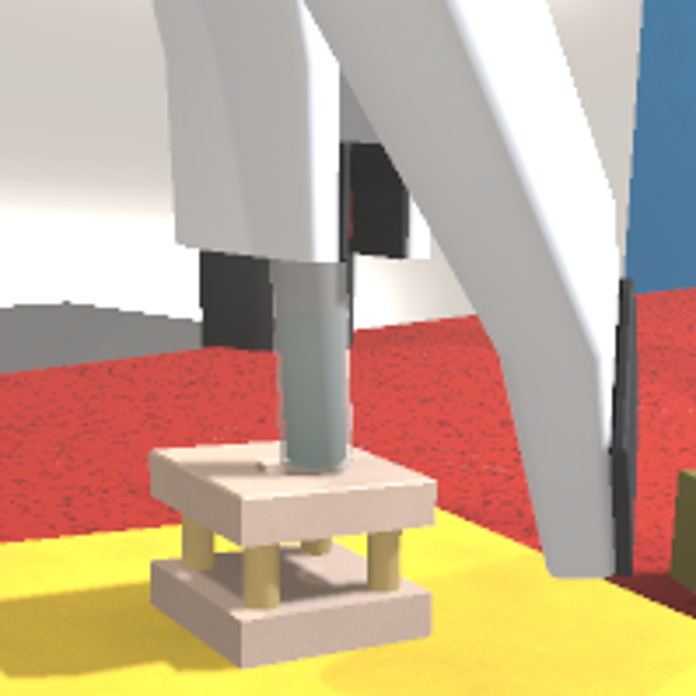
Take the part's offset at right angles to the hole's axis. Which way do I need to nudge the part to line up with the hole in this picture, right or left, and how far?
Left, 3.1 mm

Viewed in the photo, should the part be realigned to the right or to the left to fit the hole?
Left

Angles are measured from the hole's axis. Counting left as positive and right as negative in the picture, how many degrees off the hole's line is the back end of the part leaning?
3.1°
